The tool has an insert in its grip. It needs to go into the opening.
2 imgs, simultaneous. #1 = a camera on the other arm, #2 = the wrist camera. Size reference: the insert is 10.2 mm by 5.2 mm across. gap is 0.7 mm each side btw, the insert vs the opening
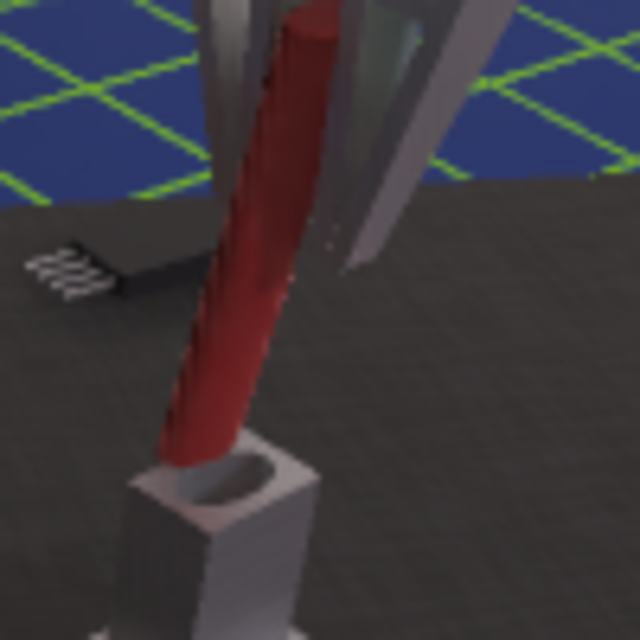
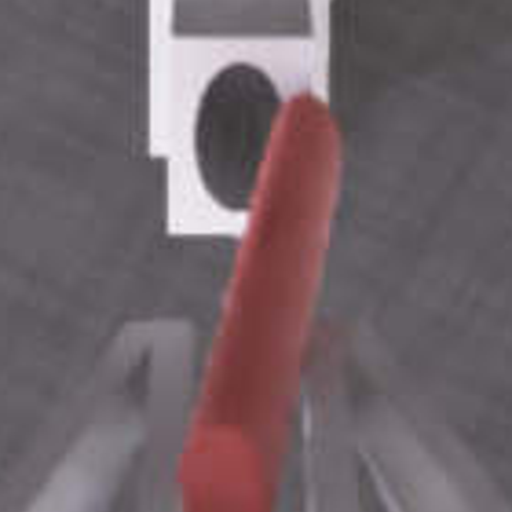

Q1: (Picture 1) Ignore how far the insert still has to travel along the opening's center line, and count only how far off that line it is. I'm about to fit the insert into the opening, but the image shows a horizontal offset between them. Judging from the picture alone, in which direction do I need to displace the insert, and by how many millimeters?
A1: Right, 3.1 mm.

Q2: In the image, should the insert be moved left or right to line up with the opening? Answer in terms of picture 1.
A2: Right

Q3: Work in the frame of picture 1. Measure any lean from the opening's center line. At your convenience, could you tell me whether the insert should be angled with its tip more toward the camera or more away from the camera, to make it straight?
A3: Toward

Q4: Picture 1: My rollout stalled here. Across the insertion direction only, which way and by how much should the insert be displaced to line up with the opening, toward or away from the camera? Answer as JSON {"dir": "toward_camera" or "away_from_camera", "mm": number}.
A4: {"dir": "toward_camera", "mm": 3.7}

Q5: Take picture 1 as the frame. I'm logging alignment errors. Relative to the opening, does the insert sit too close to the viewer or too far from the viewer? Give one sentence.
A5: It sits too far from the viewer.

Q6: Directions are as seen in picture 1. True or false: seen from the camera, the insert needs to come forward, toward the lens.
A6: True

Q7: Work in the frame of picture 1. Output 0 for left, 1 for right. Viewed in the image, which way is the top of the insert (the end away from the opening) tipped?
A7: 1
